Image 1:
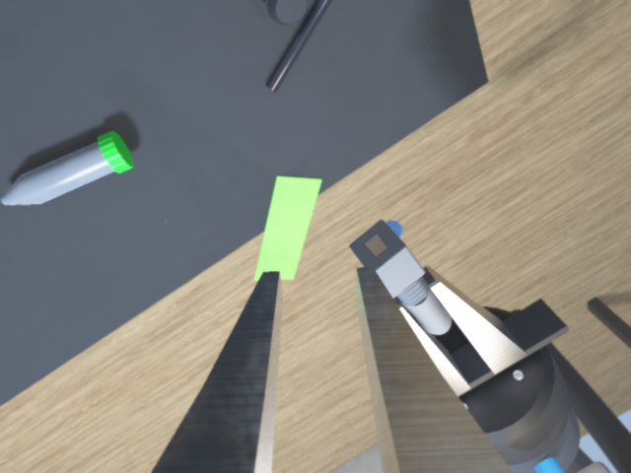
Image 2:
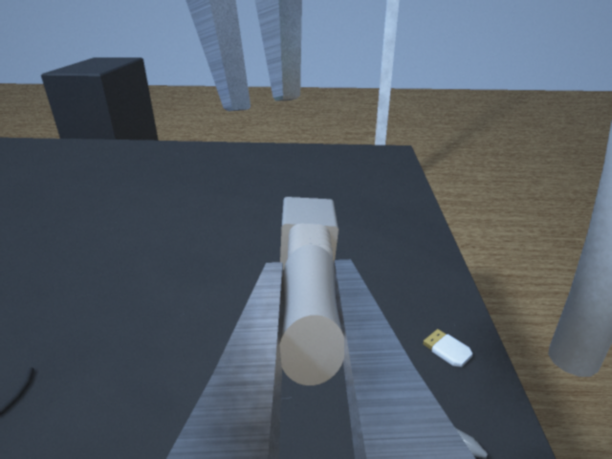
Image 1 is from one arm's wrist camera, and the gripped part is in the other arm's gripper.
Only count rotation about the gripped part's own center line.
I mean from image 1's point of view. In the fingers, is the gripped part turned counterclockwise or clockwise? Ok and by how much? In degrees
counterclockwise, 6.1°
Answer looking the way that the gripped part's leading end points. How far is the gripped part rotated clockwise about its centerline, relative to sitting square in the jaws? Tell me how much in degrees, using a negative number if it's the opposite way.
6.1
